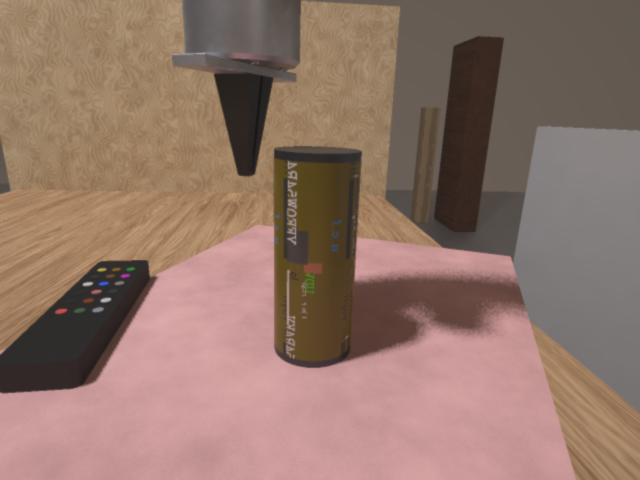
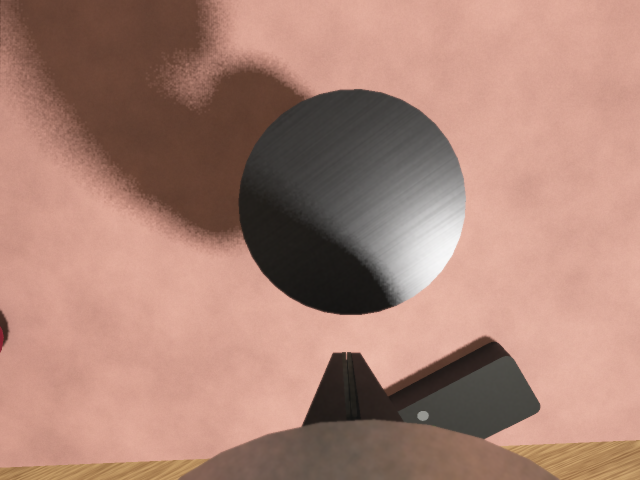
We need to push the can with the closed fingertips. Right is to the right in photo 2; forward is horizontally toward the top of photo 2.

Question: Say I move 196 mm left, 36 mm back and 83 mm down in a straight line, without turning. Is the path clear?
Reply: Yes.
